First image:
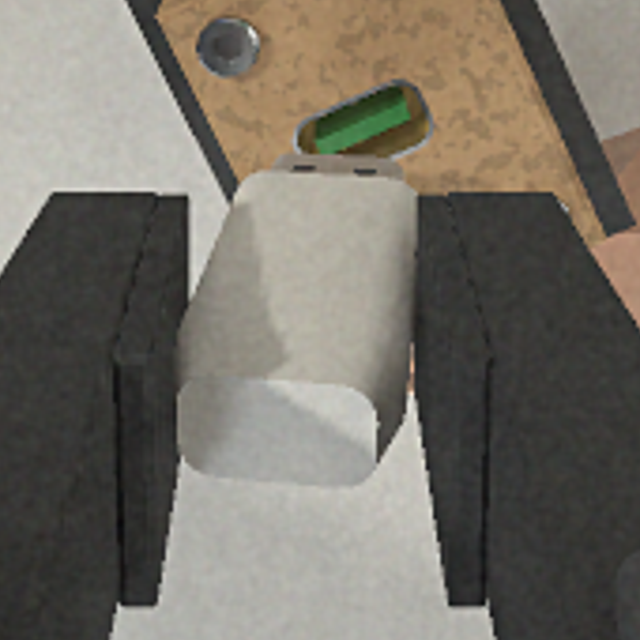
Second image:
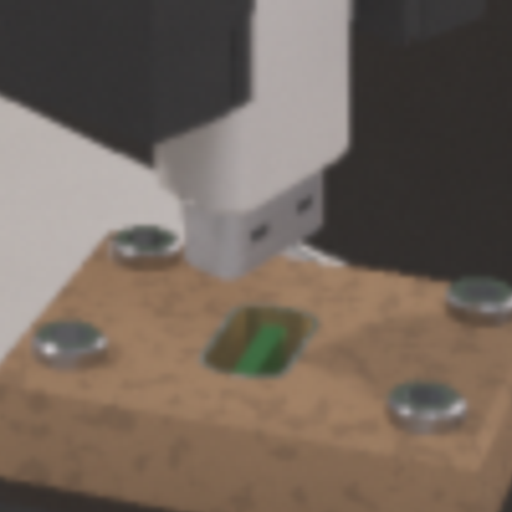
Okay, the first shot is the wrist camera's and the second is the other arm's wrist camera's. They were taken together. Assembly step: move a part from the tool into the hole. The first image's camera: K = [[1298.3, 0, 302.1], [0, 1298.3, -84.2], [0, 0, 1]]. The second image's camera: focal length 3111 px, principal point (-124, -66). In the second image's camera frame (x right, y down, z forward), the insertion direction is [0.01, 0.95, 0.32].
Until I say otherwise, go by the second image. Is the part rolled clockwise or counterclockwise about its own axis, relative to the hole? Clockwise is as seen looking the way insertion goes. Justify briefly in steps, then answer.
Across its tip, its midline runs from (224, 227) to (281, 254)
Matched to the hole, that would run from (216, 234) to (289, 246)
So it's rolled about 25° clockwise
Final answer: Clockwise
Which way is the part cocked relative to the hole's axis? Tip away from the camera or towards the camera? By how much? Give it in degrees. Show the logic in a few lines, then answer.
Tip at (253, 240)
10 mm back along its center line: (252, 136)
If it were straight, that would be at (256, 128)
The difference has a component of 7.3 px towards the camera
At about 4.73 px/mm, that's 7.3 / 4.73 = 1.5 mm
Its tail end leans asin(1.5 / 10) = 9° that way, so its tip points away from the camera
Final answer: Away, 9°
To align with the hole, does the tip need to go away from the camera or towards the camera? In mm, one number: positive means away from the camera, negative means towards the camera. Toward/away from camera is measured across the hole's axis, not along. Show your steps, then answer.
The second image: tip at (253, 240), hole at (259, 341)
The first image: tip at (338, 184), hole at (363, 133)
Let g be the gap along the axis, d the offset away from the second image's camera, and s the offset to the right in the second image
s ≈ -0.8 mm
In the second image it looks 8.1 mm out along the axis: 0.9 g + 0.44 d = 8.1
In the first image it looks -2.9 mm across the axis (right is positive): 0.85 d + 0.53 s = -2.9
Solving: g = 10.4 mm, d = -2.9 mm
Final answer: 2.9
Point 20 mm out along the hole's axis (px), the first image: (374, 211)
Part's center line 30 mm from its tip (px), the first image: (291, 372)
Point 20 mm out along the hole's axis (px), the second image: (266, 120)
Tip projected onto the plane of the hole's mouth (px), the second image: (249, 356)
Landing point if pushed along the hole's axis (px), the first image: (335, 145)
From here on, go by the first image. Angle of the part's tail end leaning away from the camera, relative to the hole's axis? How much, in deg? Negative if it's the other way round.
3
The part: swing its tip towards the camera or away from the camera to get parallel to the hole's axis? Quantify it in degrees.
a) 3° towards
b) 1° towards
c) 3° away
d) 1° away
c
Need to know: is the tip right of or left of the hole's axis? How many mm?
Left, 2.9 mm
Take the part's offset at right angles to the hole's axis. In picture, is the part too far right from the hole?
No
